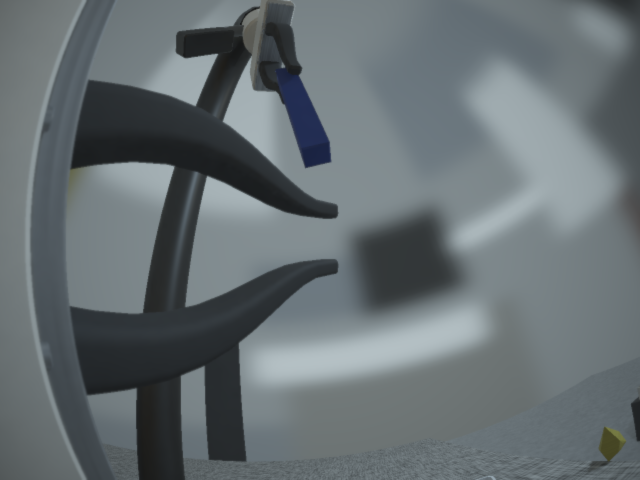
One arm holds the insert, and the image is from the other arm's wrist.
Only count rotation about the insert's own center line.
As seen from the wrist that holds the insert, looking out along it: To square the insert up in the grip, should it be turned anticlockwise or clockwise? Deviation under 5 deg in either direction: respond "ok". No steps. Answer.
Anticlockwise
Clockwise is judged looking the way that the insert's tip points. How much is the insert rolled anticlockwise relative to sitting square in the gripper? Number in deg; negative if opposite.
-20
